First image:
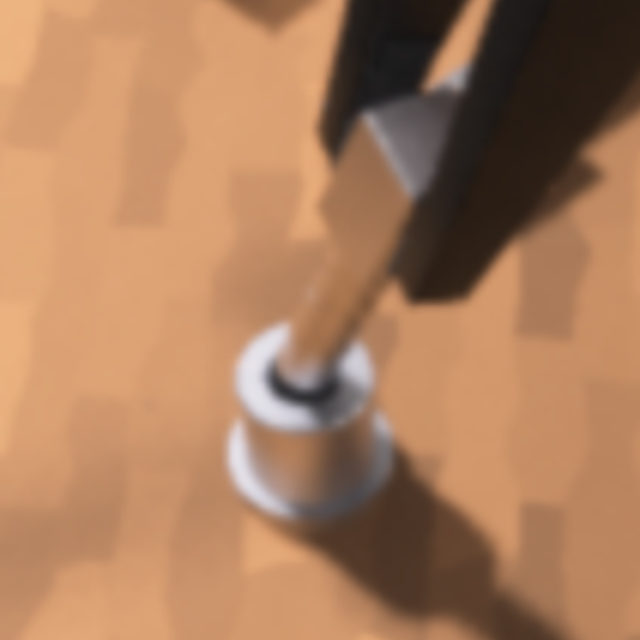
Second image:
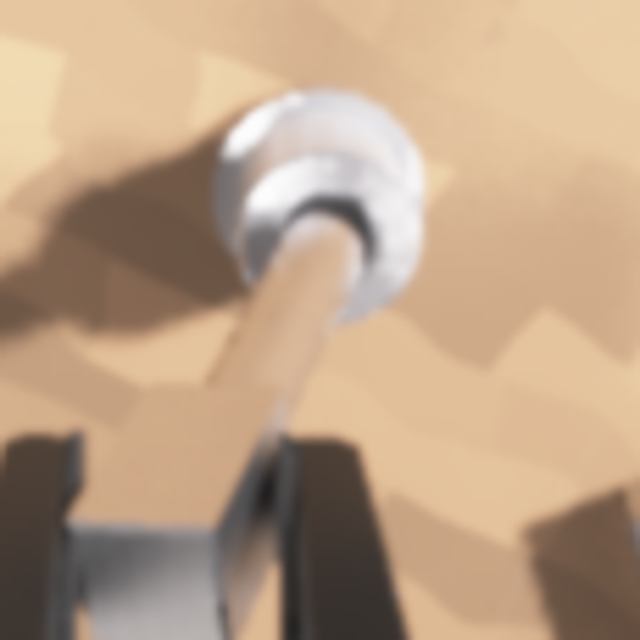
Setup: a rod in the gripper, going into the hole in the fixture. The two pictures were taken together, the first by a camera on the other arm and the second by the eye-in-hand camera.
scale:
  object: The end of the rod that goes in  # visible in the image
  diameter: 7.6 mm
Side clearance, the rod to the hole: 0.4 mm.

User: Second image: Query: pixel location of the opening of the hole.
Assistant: [329, 241]
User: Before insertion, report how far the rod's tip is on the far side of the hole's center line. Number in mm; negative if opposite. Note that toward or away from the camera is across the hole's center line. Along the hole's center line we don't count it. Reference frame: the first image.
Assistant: -0.7
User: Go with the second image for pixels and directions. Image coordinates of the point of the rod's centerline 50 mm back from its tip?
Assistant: [164, 560]
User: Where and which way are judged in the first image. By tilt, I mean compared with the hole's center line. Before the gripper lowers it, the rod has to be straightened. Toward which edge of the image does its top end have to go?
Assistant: Left
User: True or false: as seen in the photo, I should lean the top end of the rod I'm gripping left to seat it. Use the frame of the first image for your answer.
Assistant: True
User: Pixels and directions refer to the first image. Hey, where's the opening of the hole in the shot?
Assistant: [304, 374]
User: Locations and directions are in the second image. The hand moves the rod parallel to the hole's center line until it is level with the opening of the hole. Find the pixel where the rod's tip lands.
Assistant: [321, 241]
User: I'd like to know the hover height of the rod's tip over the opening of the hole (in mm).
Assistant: 3.2 mm
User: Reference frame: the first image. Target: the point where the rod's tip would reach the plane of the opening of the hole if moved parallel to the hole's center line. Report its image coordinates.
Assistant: [307, 378]
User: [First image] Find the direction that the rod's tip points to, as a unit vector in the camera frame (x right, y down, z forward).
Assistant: [-0.27, 0.37, 0.89]
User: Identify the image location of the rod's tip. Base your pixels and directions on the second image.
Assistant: [323, 250]
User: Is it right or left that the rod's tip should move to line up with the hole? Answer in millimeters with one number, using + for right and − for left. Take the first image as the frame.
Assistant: -0.2
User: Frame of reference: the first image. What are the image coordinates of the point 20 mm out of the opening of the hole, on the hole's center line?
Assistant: [296, 273]
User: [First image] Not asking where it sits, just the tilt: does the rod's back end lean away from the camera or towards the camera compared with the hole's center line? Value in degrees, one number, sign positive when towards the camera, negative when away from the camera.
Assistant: 12
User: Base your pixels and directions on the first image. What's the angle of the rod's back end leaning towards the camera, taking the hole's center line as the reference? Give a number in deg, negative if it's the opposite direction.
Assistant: 12
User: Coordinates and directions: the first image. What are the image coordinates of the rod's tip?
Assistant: [305, 363]
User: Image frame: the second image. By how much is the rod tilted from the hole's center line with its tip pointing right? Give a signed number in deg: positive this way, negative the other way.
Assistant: 18
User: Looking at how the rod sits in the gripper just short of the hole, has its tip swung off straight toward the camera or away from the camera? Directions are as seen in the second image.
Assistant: Its tip has swung 8° toward the camera.
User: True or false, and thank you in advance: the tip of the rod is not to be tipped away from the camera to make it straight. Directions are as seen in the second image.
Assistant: False
